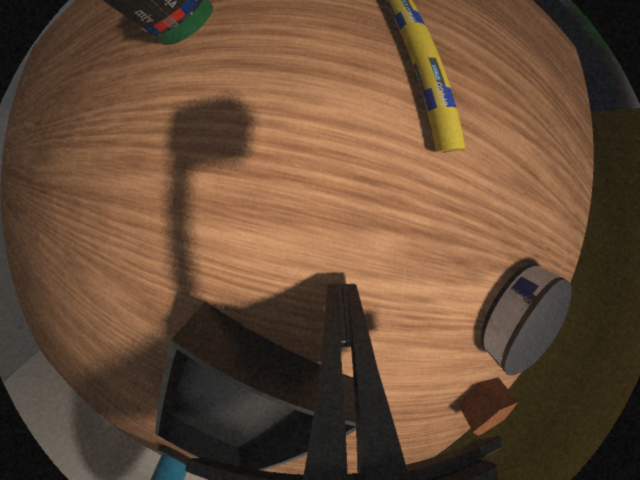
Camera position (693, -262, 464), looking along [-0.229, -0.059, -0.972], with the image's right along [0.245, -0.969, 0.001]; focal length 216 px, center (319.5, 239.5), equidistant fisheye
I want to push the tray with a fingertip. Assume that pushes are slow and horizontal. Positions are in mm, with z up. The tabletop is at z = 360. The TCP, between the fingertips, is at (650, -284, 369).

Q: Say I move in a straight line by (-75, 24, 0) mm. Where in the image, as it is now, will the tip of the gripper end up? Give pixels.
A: (272, 375)

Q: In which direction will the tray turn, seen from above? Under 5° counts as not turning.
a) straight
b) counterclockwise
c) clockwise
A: a

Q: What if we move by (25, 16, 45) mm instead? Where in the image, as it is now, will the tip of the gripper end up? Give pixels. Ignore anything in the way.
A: (326, 265)

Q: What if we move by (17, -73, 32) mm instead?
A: (501, 308)

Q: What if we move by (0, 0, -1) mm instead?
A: (341, 286)
